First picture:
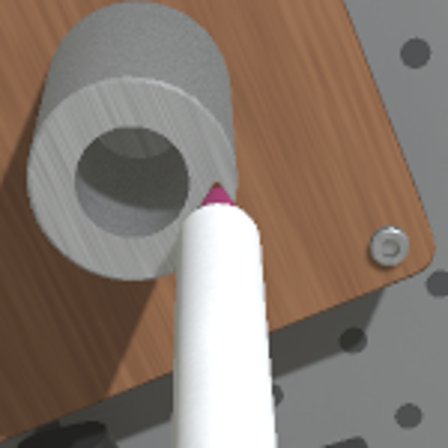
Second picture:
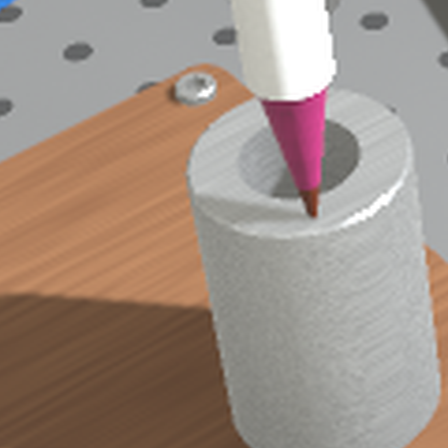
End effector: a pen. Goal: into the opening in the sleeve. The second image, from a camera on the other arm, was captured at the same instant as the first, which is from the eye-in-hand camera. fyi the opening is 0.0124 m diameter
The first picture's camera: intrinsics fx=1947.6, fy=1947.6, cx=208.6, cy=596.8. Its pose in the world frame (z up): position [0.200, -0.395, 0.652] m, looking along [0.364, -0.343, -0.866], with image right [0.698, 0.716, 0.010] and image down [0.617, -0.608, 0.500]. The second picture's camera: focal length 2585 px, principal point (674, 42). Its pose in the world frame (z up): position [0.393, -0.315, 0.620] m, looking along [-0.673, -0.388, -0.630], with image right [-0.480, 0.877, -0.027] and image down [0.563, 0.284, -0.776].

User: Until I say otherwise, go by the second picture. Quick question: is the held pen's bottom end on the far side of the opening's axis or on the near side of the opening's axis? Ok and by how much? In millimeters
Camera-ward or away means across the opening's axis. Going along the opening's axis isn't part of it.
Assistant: 9 mm to the near side

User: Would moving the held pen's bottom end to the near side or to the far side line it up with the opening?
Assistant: far side
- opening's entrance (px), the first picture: (132, 182)
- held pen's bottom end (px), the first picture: (217, 185)
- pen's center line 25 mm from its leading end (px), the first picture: (219, 268)
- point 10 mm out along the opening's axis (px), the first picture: (129, 213)
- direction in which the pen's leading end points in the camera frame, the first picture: [0.00, -0.50, 0.86]
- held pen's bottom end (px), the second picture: (313, 216)
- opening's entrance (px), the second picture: (298, 157)
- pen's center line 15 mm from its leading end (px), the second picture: (293, 98)
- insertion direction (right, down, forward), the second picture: [0.03, 0.78, 0.63]
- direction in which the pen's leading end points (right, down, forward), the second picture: [0.03, 0.78, 0.63]
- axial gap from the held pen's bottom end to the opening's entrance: 0 mm
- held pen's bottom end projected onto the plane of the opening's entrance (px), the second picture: (313, 217)
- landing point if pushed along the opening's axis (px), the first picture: (217, 185)

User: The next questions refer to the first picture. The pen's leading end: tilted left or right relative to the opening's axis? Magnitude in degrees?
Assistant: 0°
